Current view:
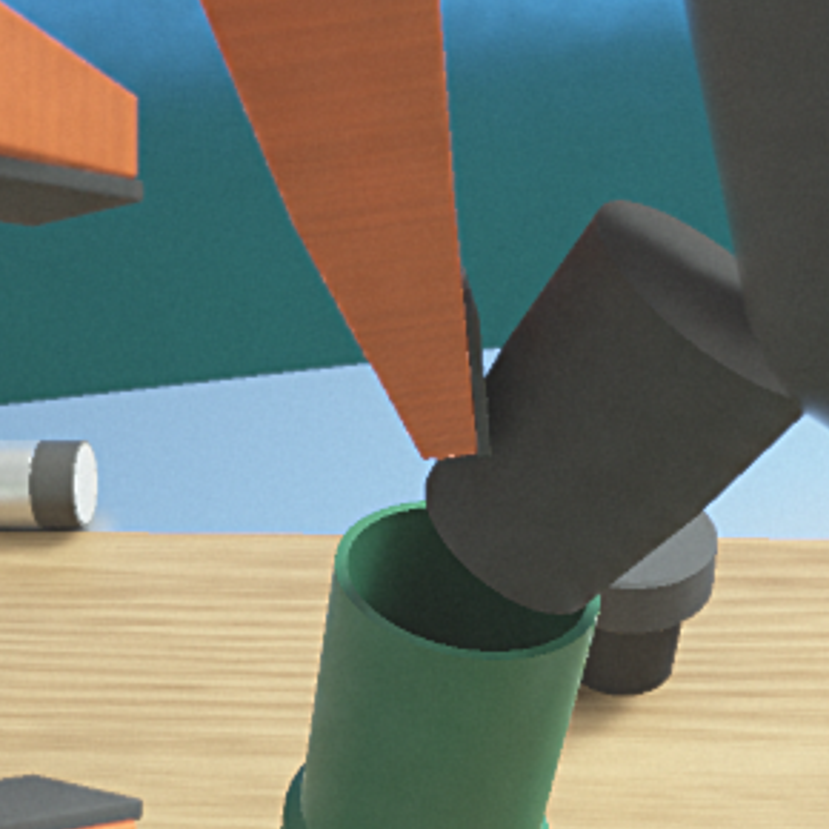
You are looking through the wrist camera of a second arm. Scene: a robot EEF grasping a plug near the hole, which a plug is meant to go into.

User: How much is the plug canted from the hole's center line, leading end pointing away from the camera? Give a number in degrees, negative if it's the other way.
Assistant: 0
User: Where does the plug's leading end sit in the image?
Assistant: [509, 534]
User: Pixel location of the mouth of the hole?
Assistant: [467, 574]
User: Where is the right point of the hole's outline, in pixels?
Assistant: [587, 600]
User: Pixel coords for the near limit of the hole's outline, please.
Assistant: [451, 646]
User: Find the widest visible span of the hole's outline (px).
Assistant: 244 px
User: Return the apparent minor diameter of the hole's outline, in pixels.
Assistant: 139 px
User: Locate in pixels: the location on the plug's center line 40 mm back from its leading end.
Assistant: [705, 307]
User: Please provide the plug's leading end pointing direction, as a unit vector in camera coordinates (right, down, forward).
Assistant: [-0.51, 0.67, 0.54]
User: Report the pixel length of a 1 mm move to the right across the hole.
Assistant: 7.5
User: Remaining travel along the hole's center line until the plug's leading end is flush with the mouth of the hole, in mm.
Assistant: 7.3 mm
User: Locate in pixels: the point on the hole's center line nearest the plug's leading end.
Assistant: [476, 529]
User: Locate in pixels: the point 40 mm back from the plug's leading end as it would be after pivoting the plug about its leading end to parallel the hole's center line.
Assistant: [571, 252]
